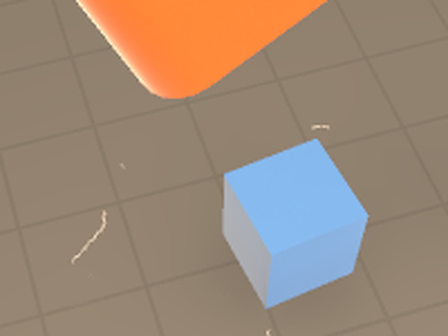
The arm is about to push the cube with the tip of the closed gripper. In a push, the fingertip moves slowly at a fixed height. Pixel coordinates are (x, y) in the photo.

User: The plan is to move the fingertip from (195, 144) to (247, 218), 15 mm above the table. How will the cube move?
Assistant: It slides, and turns counterclockwise by about 40° (seen from above).
